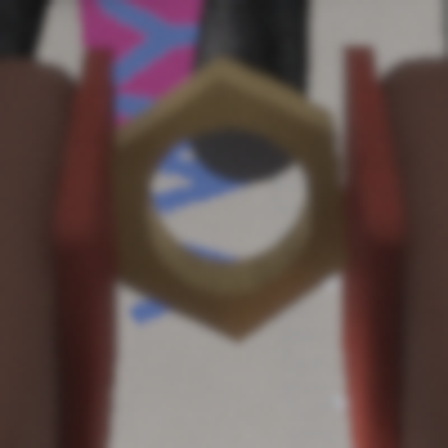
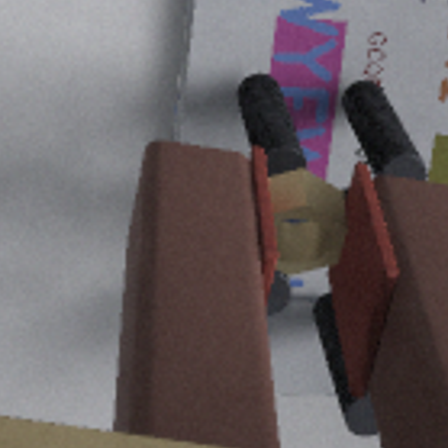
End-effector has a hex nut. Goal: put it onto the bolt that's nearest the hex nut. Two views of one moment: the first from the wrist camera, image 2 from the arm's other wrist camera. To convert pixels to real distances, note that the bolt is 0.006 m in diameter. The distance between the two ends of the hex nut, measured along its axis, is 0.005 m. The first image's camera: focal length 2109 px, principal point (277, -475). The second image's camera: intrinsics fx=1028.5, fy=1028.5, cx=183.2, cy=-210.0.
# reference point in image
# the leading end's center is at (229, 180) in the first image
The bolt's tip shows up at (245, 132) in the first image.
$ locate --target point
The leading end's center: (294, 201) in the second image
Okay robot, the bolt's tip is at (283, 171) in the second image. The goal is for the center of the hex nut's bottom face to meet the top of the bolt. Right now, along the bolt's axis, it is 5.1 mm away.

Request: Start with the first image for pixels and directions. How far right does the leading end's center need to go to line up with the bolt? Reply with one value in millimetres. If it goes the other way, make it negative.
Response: 1
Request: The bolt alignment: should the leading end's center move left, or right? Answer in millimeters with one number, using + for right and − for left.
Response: 1
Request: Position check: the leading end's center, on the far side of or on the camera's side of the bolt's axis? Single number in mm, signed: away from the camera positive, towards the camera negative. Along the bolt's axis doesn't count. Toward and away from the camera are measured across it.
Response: -1
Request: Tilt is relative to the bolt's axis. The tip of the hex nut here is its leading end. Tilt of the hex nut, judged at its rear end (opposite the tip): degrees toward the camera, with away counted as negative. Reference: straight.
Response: 19°
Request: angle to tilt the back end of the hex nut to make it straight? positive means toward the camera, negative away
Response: -19°
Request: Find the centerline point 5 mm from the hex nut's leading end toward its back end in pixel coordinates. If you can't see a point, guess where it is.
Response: (229, 209)
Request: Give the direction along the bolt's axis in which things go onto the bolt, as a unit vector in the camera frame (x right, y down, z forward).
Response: [0.03, -0.26, 0.97]
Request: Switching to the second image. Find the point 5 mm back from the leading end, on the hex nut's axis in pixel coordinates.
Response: (297, 240)
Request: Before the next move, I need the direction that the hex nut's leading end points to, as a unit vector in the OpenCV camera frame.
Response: [0.04, -0.46, 0.89]
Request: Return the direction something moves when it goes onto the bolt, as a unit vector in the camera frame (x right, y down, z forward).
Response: [-0.07, -0.17, 0.98]
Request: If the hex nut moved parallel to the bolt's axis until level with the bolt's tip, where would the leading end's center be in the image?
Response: (286, 176)
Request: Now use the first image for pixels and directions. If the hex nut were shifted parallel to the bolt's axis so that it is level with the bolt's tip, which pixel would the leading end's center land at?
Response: (234, 120)
